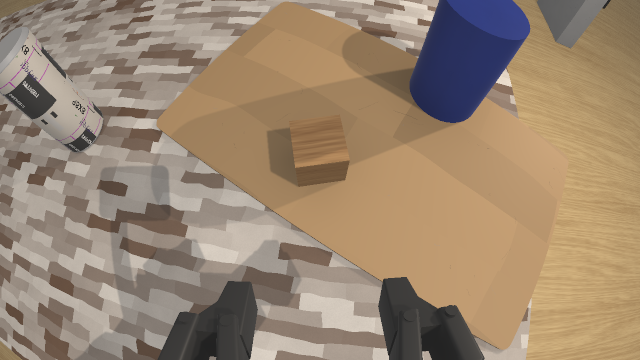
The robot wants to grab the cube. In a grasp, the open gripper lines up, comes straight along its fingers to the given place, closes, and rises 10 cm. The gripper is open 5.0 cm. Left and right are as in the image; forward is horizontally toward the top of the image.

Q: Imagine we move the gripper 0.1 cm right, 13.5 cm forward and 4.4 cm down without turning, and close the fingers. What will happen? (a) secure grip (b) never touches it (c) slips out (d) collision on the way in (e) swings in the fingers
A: b

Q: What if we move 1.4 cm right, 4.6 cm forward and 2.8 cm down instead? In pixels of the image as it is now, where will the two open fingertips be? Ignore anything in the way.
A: [296, 206] and [392, 203]

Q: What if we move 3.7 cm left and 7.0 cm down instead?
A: [220, 292] and [298, 294]
